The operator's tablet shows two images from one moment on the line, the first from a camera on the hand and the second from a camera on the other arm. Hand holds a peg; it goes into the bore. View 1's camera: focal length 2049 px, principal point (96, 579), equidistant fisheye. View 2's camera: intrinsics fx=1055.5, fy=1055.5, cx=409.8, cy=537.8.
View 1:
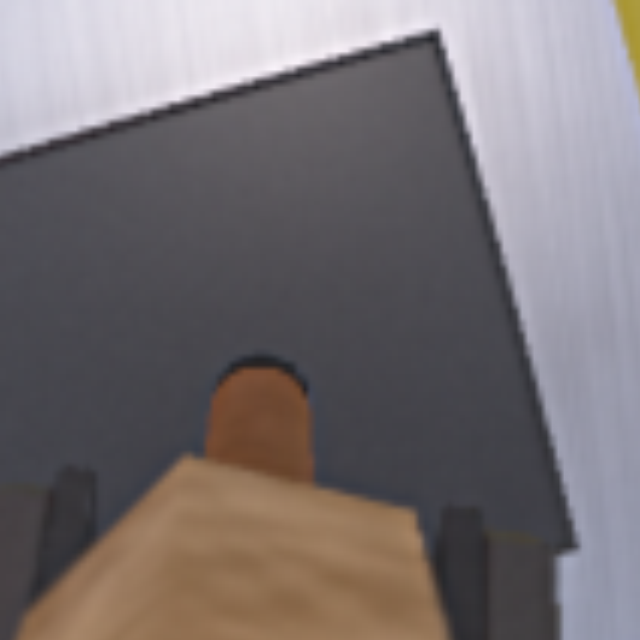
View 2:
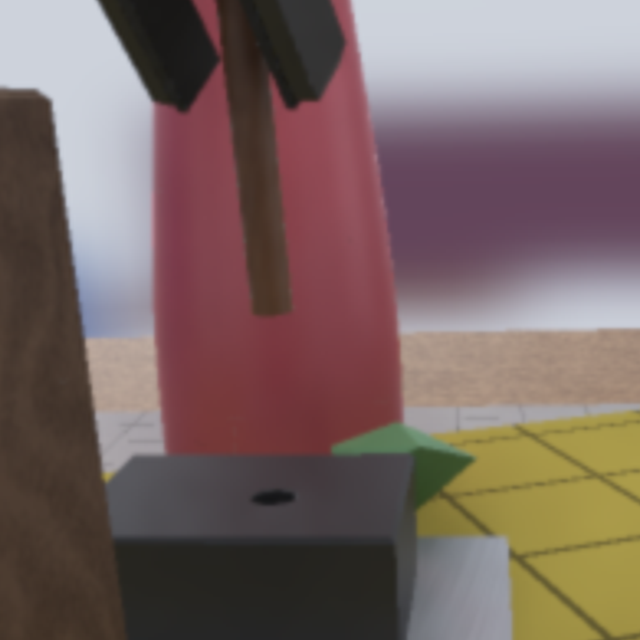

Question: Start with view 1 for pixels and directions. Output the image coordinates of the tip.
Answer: (260, 415)
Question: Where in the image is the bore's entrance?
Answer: (262, 403)
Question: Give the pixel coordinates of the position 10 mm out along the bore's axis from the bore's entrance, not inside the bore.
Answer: (260, 426)
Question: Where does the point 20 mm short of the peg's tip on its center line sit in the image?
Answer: (256, 513)
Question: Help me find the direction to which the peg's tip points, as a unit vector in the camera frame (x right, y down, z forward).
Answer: [0.09, -0.32, 0.94]
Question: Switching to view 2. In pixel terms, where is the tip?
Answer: (272, 311)
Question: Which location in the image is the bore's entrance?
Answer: (273, 496)
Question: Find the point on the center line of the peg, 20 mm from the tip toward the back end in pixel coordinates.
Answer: (256, 165)
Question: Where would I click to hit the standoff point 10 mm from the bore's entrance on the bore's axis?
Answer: (268, 432)
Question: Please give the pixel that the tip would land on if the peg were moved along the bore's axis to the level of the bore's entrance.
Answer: (285, 489)
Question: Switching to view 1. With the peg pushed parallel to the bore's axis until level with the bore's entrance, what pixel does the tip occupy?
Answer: (264, 353)
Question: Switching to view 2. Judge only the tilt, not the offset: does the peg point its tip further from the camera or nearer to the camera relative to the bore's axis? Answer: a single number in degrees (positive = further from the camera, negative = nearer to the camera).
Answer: 4
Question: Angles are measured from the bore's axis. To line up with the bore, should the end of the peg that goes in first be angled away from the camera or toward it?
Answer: toward
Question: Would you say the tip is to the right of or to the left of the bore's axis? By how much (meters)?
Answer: Right, 0.002 m
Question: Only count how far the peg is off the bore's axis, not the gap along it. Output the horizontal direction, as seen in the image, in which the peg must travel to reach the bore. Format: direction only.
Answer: left
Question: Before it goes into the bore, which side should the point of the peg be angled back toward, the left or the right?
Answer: It should be angled back toward the left.
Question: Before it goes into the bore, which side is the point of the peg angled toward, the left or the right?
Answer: It's angled toward the right.
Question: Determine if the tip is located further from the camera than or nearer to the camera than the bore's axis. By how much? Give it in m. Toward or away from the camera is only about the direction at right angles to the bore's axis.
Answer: Further, 0.003 m
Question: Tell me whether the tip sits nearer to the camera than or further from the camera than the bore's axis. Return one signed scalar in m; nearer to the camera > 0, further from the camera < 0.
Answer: -0.003
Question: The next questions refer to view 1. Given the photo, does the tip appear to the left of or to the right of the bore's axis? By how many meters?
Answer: 0.000 m
